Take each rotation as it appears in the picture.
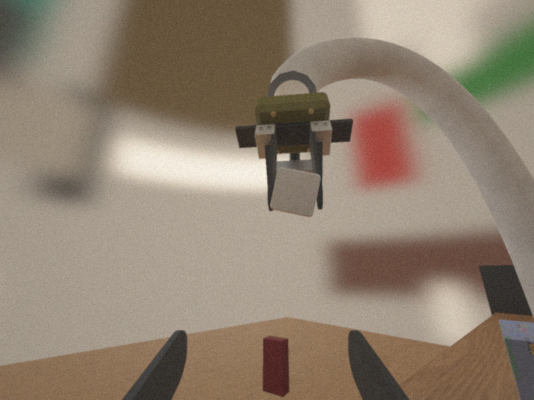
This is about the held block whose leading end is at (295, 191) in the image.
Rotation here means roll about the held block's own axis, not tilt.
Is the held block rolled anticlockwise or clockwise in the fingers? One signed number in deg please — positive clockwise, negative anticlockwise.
13

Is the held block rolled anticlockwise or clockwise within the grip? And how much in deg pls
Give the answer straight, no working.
Clockwise, 13 degrees
